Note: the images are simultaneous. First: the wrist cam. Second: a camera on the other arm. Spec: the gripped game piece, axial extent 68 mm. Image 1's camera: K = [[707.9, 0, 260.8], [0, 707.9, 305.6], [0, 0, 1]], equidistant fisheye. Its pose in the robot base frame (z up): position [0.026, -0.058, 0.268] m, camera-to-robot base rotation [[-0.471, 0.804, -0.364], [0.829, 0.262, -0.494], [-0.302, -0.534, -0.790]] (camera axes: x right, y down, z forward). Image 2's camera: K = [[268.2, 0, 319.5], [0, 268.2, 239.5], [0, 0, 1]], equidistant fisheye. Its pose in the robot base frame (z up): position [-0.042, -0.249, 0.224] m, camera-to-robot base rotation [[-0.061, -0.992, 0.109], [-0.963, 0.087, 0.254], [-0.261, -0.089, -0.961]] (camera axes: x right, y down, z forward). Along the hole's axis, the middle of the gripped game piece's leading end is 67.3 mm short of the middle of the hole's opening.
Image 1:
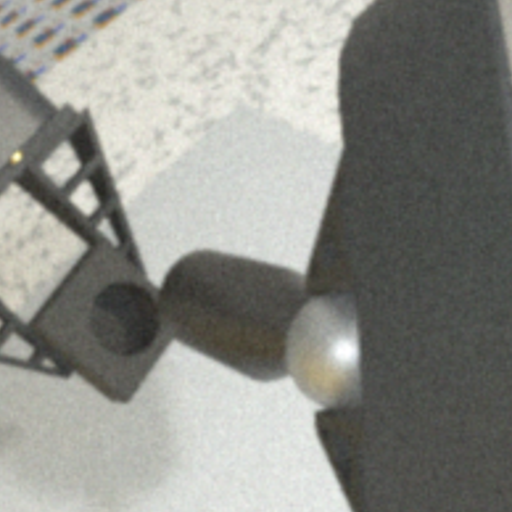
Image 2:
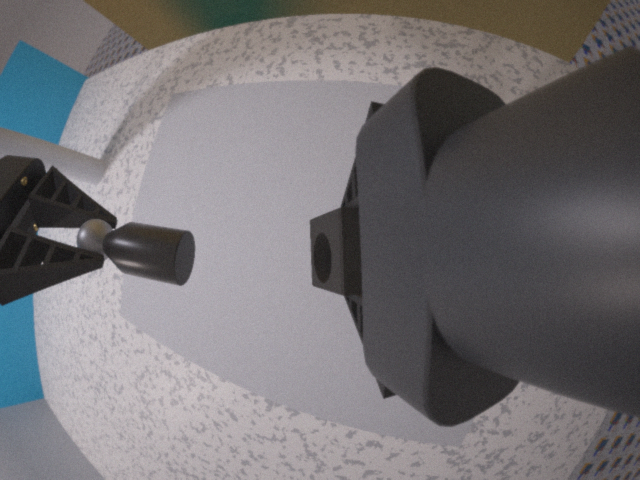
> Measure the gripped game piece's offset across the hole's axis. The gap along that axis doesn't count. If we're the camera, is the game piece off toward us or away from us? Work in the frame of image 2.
toward us
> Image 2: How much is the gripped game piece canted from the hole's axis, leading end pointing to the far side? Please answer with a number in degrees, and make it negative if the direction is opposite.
-13
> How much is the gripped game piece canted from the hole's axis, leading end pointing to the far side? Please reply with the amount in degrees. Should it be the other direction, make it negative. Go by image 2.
-13
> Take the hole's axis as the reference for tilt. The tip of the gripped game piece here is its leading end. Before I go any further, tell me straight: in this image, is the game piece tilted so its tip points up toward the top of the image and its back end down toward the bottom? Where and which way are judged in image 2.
No
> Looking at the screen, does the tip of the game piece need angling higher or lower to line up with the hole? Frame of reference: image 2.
Higher
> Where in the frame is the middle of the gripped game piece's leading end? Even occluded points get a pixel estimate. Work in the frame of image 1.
(202, 298)
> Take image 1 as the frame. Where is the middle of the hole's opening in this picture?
(125, 318)
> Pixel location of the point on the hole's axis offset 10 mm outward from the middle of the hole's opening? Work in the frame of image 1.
(135, 316)
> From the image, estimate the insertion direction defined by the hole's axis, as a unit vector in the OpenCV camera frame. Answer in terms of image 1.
[-0.50, 0.09, 0.86]
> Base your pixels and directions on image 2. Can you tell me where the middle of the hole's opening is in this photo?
(321, 257)
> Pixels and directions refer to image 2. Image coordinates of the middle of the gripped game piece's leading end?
(185, 258)
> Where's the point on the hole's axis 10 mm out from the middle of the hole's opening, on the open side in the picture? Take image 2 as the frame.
(303, 258)
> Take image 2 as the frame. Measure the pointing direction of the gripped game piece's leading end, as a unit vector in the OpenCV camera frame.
[0.98, 0.14, 0.11]
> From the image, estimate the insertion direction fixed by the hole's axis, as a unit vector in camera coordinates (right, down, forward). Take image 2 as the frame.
[0.94, -0.02, 0.35]
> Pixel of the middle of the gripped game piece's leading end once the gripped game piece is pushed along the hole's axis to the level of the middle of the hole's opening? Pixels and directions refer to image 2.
(323, 254)
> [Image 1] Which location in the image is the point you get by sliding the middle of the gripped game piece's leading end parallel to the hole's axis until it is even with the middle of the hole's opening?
(118, 319)
